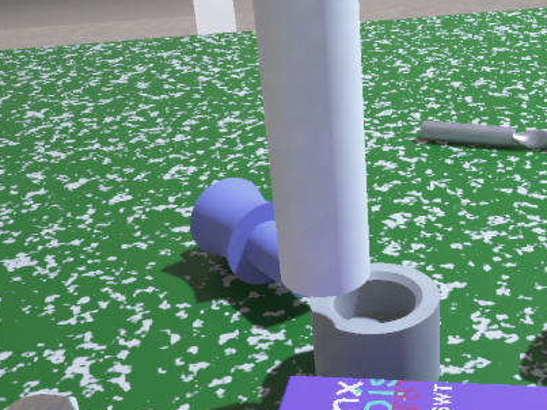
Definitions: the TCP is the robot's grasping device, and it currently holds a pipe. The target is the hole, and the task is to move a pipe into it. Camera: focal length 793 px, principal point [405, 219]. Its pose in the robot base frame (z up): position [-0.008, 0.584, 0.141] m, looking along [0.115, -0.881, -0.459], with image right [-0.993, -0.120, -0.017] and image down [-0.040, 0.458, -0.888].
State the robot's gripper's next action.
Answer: Move the pipe 12.1 mm right and 12.1 mm away from the camera. Then guide it straight in.
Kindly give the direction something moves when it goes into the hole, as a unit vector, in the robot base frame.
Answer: [0.00, 0.00, -1.00]
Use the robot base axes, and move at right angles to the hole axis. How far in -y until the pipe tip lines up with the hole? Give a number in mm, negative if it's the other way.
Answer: 14.4
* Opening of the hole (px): [374, 295]
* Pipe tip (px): [325, 273]
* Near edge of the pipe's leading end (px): [325, 297]
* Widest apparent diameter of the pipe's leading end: 89 px
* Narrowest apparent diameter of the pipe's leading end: 45 px
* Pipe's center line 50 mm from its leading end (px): [311, 73]
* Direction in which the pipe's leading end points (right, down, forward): [0.02, 0.89, 0.46]
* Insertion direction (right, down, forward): [0.02, 0.89, 0.46]
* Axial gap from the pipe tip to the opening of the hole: 15.3 mm
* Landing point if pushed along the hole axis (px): [329, 324]
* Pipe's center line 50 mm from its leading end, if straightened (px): [310, 73]
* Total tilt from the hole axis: 0°
